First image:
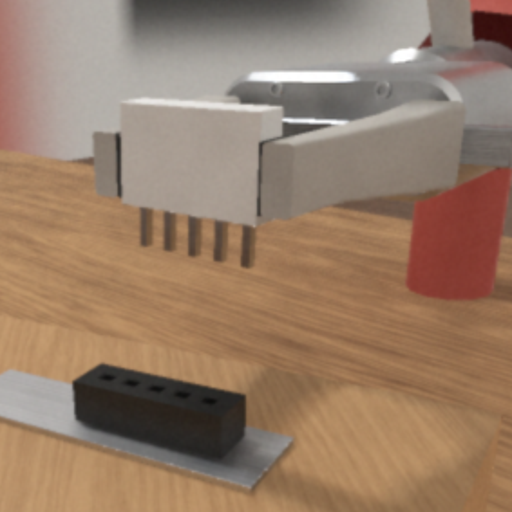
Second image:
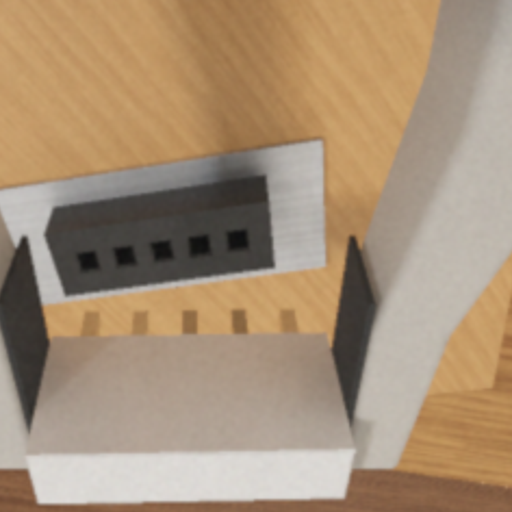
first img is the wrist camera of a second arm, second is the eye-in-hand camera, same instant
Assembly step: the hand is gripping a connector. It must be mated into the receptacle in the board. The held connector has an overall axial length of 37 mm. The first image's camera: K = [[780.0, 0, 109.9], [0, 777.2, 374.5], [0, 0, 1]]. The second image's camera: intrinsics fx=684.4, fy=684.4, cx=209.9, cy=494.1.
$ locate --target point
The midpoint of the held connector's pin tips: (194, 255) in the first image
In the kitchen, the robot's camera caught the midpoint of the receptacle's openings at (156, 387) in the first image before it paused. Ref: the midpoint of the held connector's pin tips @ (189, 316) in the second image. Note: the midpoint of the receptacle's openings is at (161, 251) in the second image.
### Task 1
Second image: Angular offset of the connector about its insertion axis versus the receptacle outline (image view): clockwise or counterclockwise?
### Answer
clockwise
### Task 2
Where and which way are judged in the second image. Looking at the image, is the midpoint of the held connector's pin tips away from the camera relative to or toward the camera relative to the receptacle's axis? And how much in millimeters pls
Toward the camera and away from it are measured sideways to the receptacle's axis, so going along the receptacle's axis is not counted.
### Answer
Toward, 9 mm
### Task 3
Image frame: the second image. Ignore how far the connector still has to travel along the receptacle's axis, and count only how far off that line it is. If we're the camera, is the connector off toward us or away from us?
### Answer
toward us
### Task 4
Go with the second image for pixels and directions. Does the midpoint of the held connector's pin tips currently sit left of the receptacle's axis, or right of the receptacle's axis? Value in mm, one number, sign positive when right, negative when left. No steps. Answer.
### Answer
+6
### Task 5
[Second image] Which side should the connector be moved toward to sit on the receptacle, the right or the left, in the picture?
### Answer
left
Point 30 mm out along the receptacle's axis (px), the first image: (154, 283)
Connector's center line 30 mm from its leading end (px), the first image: (196, 134)
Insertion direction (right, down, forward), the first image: [0.05, 0.91, 0.41]
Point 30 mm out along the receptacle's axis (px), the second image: (153, 335)
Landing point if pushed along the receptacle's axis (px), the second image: (193, 213)
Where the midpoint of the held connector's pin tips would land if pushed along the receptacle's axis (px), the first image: (194, 383)
